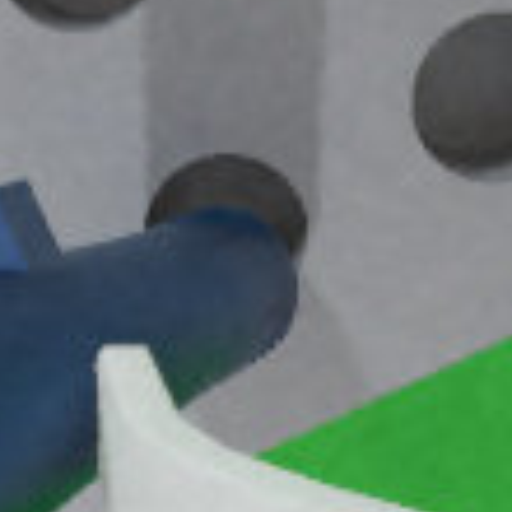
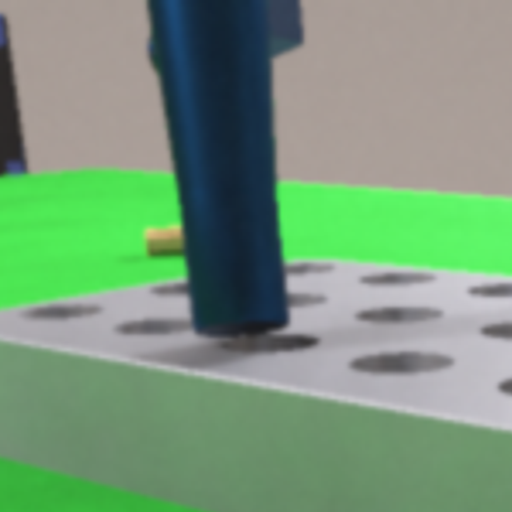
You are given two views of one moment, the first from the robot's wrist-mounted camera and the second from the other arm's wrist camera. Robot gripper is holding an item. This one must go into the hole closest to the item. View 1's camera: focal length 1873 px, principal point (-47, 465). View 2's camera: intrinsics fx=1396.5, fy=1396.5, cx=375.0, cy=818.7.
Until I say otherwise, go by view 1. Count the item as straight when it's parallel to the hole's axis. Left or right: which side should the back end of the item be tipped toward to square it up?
Right

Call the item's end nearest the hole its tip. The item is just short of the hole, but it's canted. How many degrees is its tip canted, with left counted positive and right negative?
-18°

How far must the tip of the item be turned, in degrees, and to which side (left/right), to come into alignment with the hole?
18 degrees, left

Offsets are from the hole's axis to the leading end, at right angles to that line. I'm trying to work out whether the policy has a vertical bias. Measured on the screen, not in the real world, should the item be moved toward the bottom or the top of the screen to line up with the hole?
Top

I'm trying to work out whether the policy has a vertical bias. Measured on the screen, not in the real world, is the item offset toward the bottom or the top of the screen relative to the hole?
Bottom

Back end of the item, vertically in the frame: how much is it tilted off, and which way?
2°, up

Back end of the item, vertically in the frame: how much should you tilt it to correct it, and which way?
2°, down

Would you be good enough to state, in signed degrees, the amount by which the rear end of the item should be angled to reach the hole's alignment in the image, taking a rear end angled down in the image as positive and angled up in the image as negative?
+2°
